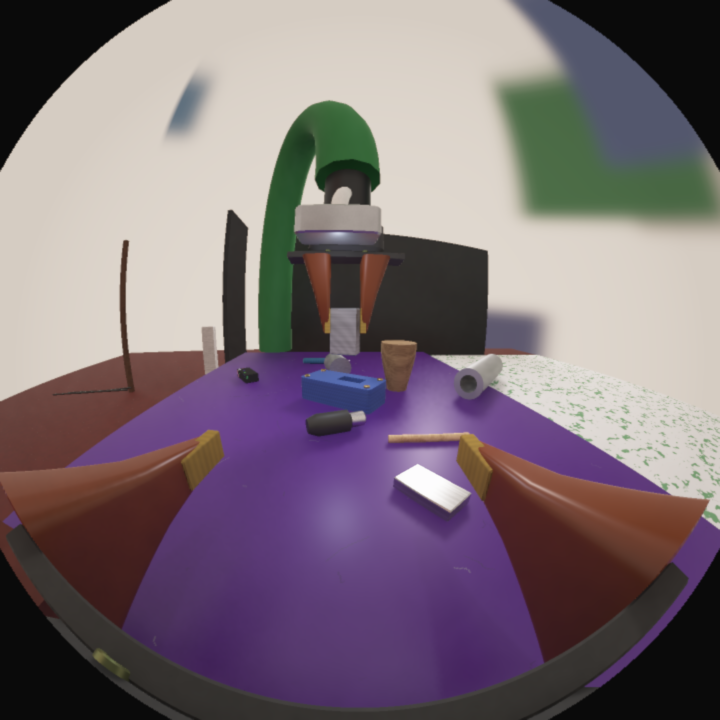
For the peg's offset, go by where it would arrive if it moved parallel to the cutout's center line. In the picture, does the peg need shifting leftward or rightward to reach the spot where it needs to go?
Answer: It needs shifting rightward.
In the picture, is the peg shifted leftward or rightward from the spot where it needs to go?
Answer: It's shifted leftward.
